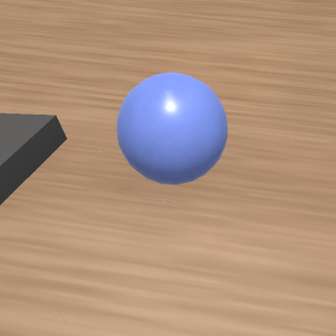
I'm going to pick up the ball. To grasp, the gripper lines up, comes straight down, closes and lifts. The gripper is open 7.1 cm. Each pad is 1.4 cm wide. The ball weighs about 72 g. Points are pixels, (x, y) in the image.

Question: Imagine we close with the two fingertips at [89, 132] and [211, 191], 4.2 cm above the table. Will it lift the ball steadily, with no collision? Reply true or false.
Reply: false
